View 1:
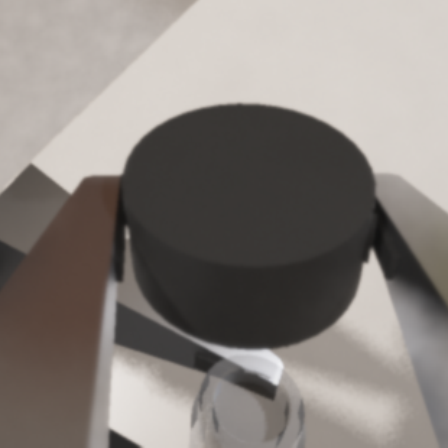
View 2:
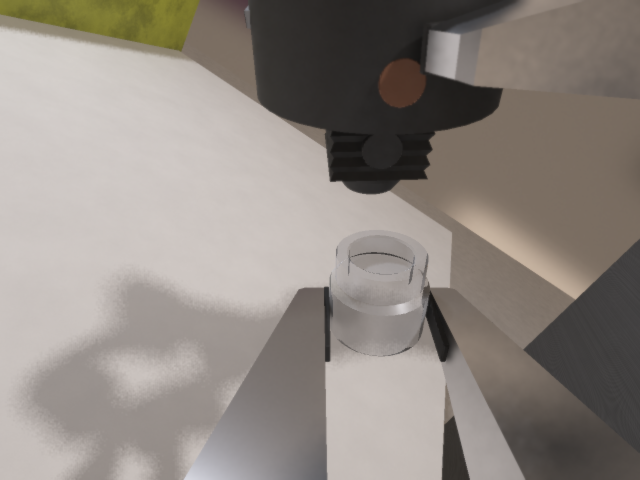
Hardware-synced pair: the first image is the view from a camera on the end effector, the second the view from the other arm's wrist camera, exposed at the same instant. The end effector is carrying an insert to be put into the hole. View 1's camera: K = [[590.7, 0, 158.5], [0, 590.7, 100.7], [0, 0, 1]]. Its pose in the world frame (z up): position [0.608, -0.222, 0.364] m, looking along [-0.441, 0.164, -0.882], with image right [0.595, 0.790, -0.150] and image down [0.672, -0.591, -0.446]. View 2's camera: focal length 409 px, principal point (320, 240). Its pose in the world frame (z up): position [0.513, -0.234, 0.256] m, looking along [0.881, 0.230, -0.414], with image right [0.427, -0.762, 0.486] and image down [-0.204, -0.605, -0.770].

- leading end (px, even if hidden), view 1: (242, 313)
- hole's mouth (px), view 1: (251, 402)
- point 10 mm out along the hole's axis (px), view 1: (255, 377)
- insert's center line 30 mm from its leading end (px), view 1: (244, 204)
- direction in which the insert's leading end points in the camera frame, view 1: [0.06, 0.84, 0.54]
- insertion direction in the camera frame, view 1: [0.00, 0.82, 0.58]
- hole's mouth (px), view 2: (381, 253)
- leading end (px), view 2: (369, 181)
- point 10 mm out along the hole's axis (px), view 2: (385, 217)
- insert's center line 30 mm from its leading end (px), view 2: (380, 17)
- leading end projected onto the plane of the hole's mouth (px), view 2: (363, 266)
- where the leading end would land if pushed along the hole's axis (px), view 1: (234, 372)
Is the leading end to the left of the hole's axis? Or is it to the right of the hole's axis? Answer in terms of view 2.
left
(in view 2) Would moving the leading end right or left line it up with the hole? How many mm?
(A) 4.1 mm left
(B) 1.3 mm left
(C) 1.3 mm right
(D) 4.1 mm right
D
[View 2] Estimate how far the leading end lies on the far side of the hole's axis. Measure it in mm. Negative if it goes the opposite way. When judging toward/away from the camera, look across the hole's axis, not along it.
-6.3
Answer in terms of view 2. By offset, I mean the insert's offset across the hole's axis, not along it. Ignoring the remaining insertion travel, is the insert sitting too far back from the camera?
No.
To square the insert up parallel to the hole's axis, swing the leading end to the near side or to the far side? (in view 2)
near side
